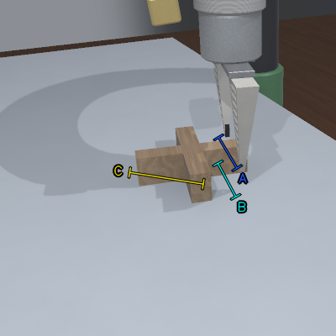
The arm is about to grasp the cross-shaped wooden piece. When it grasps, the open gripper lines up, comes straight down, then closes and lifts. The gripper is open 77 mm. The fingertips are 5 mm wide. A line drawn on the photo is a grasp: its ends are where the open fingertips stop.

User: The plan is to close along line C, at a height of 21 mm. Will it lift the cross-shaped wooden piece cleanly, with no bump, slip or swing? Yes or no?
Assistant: No
